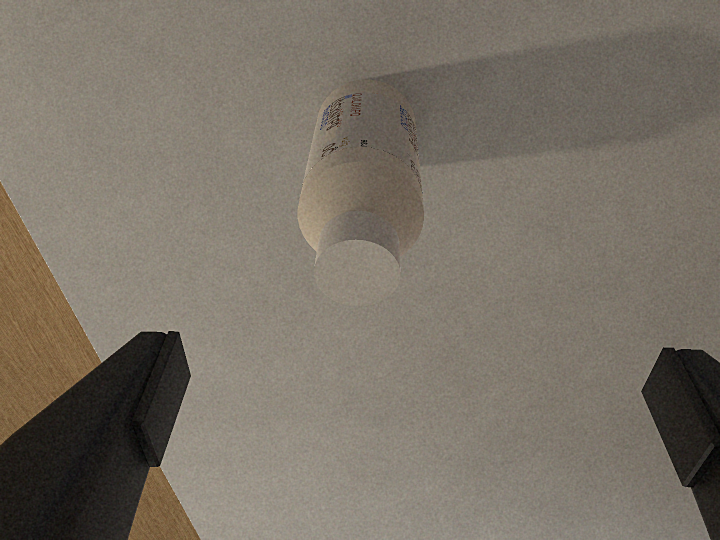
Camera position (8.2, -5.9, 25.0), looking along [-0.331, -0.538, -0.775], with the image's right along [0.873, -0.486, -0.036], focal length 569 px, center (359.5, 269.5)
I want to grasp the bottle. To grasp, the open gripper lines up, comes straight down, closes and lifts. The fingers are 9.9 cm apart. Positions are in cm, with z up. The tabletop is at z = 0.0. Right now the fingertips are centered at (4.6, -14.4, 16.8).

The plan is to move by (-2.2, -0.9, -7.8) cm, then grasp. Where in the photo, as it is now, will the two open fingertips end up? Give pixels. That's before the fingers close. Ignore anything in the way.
(215, 219) and (505, 228)

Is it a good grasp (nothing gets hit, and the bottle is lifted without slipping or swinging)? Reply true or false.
true
